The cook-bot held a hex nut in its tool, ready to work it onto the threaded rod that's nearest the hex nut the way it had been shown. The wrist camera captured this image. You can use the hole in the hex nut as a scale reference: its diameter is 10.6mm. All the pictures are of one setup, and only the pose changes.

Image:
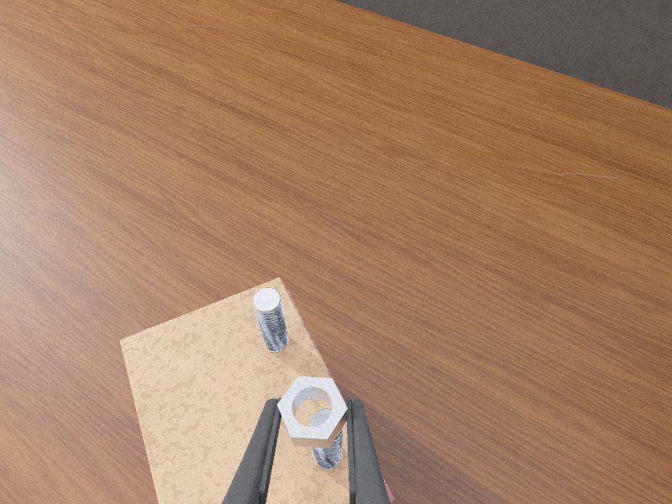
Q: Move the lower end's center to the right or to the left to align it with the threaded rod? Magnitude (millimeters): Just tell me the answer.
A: 3.0 mm right
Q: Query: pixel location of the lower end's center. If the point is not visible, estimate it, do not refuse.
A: [314, 417]
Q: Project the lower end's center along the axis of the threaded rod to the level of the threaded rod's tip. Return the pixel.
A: [315, 425]

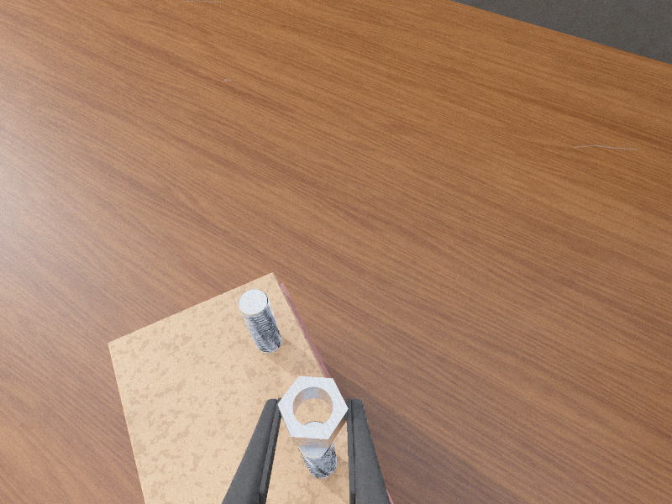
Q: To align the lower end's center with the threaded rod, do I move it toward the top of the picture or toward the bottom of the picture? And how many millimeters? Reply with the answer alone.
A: 5.5 mm down
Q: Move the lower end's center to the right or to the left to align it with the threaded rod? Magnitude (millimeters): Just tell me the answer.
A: 0.2 mm right
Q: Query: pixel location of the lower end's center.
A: [314, 417]
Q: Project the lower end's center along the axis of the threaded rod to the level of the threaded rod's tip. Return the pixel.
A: [314, 417]

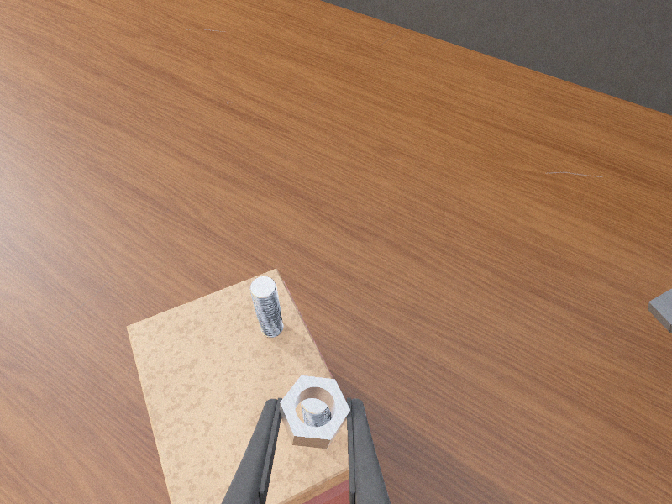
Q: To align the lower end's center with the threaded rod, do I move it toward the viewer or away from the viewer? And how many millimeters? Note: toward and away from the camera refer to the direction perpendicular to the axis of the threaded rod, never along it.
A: 11.2 mm away
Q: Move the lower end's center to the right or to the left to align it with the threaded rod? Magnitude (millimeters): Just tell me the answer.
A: 1.6 mm right
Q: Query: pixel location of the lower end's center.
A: [312, 417]
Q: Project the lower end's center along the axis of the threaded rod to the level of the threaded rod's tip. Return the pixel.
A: [314, 435]

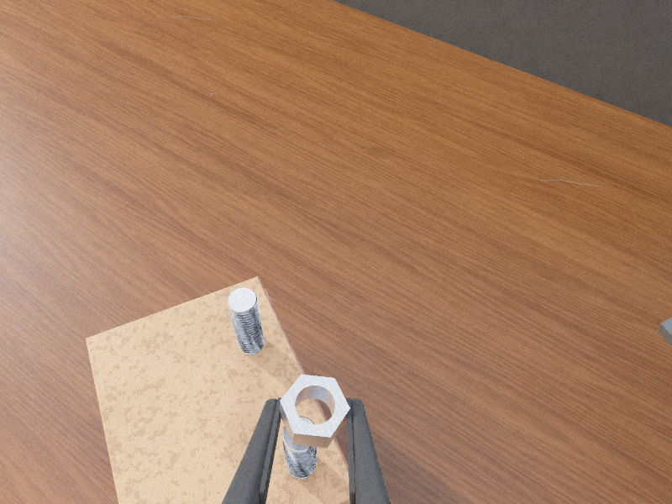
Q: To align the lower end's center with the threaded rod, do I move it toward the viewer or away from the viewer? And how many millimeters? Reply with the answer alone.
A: 3.6 mm toward
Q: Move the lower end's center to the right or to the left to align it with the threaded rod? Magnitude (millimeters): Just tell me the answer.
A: 3.5 mm left
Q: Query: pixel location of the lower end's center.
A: [312, 416]
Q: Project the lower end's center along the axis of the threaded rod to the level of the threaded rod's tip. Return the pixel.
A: [312, 419]

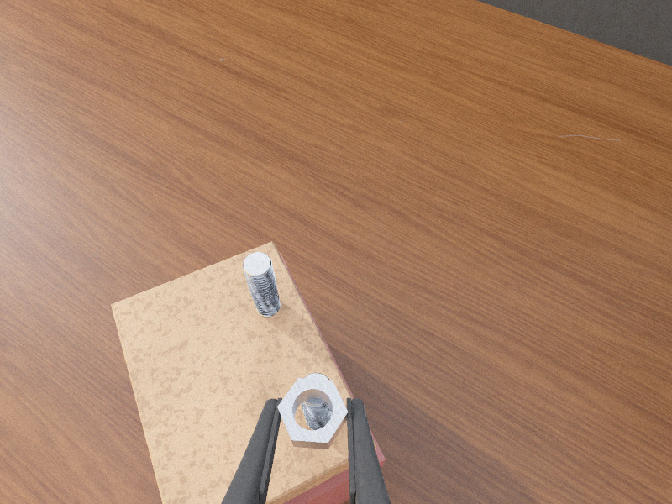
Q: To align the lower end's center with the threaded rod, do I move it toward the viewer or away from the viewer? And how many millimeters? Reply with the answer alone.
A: 8.3 mm away
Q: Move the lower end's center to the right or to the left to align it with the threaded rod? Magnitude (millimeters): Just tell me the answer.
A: 1.6 mm right
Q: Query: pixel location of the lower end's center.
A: [313, 417]
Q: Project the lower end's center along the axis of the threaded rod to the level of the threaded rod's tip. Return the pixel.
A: [314, 418]

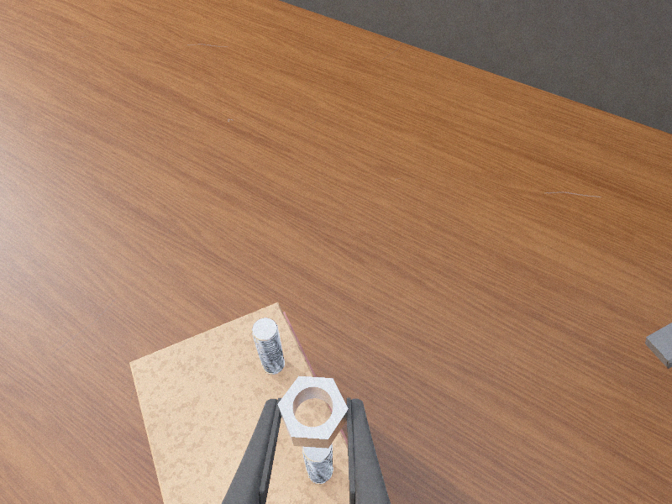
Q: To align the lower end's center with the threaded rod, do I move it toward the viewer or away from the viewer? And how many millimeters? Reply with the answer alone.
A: 0.0 mm
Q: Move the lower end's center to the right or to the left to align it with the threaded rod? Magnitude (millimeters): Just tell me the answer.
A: 0.0 mm
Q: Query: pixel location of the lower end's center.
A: [314, 417]
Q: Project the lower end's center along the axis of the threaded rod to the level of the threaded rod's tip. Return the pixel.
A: [317, 446]

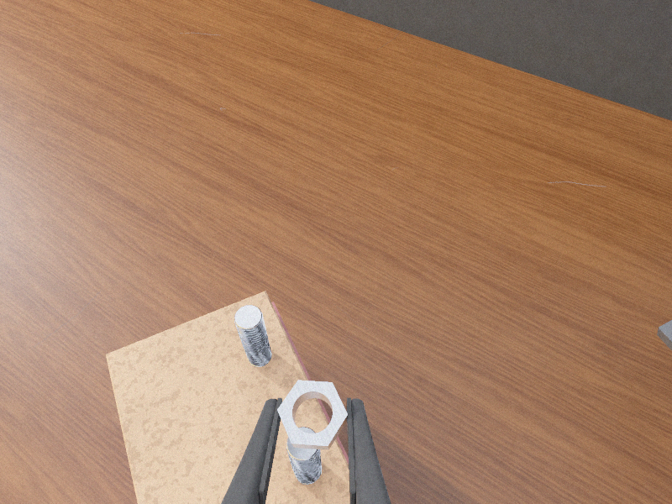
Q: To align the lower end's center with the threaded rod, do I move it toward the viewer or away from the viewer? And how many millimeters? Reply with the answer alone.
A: 2.4 mm toward
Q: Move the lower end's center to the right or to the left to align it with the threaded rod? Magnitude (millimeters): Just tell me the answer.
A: 4.3 mm left
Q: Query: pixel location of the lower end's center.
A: [314, 417]
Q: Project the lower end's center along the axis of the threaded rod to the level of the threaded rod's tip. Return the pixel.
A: [315, 432]

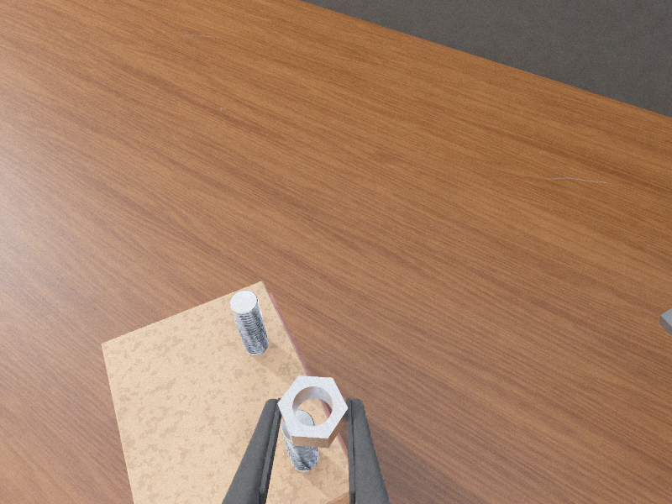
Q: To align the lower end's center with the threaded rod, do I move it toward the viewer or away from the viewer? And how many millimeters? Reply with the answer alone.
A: 1.3 mm away
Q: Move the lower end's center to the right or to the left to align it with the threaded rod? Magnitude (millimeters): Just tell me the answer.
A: 4.9 mm left
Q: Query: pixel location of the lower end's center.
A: [314, 417]
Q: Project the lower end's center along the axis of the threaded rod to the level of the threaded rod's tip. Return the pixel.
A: [315, 426]
